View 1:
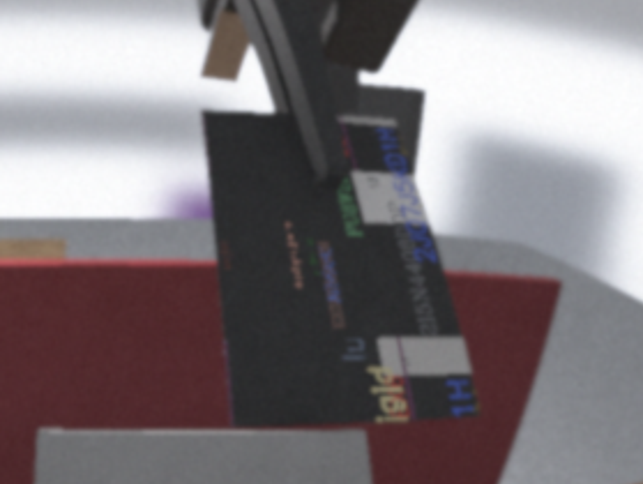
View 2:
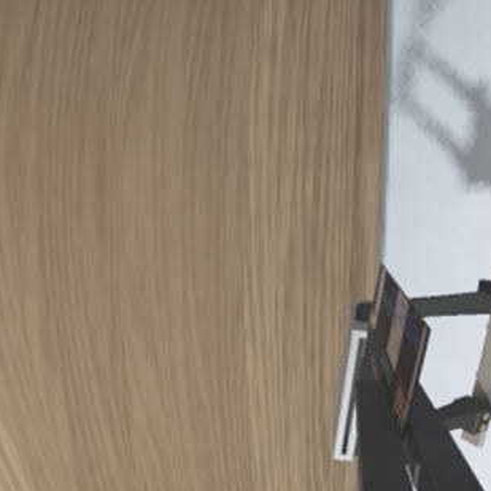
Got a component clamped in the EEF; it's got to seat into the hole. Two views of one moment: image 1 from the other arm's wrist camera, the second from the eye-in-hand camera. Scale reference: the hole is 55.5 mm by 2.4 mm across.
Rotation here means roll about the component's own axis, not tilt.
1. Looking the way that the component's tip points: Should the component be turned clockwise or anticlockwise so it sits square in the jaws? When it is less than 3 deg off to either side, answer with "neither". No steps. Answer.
anticlockwise
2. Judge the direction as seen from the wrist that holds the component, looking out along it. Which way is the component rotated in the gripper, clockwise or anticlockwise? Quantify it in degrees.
clockwise, 8 deg
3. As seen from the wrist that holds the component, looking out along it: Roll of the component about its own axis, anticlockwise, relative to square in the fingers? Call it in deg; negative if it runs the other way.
-8
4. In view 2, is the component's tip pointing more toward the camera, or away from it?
away
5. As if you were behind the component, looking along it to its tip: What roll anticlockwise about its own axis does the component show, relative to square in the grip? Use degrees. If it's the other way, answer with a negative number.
-8
